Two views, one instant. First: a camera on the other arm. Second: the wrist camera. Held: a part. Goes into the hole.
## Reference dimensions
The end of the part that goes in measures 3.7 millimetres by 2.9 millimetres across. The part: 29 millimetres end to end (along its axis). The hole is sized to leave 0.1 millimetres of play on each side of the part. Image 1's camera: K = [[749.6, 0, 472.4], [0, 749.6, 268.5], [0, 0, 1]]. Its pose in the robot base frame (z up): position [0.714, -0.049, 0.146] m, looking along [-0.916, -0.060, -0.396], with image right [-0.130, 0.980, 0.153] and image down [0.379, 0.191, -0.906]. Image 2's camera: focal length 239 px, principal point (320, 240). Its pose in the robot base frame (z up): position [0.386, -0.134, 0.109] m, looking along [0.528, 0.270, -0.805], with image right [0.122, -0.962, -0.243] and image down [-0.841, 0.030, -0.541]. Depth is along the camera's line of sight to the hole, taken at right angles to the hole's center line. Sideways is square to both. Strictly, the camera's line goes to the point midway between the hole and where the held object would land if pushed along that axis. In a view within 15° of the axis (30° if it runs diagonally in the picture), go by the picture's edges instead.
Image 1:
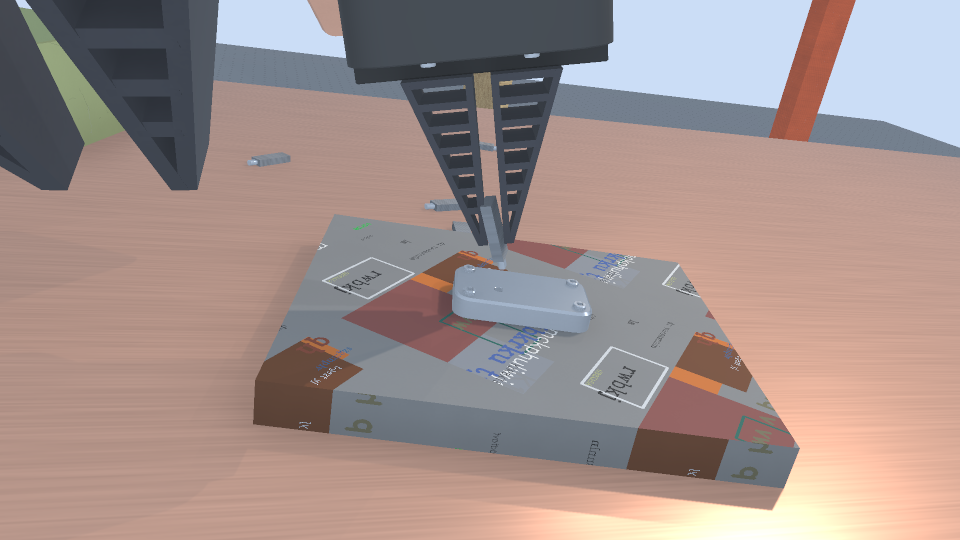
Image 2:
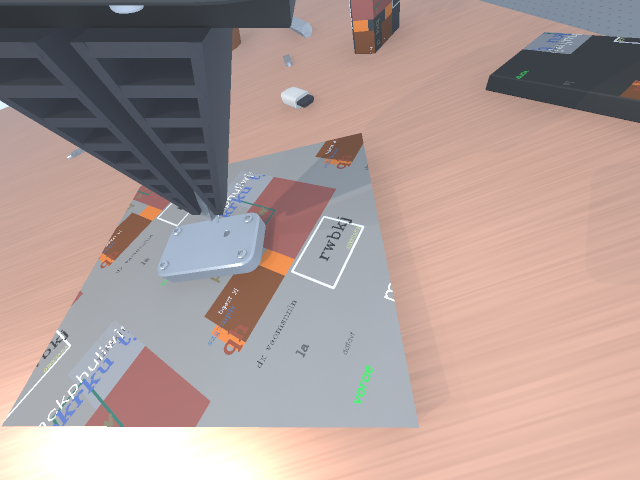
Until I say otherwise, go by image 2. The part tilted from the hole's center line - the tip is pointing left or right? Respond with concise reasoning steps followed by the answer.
Tip at (214, 222)
10 mm back along its center line: (210, 206)
If it were straight, that would be at (201, 208)
The difference has a component of 8.1 px right
At about 2.32 px/mm, that's 8.1 / 2.32 = 3.5 mm
Its tail end leans asin(3.5 / 10) = 20° that way, so its tip points left
Answer: left
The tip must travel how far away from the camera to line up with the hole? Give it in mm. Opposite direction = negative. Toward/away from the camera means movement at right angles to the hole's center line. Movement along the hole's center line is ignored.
0.0
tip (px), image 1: (503, 267)
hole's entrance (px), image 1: (499, 289)
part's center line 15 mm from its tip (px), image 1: (495, 233)
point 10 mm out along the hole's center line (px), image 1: (503, 266)
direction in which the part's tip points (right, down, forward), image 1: [0.22, 0.83, 0.51]
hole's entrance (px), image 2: (226, 233)
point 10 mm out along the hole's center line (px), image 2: (214, 221)
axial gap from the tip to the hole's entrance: 9.5 mm
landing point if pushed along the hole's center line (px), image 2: (225, 233)
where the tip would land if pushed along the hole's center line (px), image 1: (499, 289)
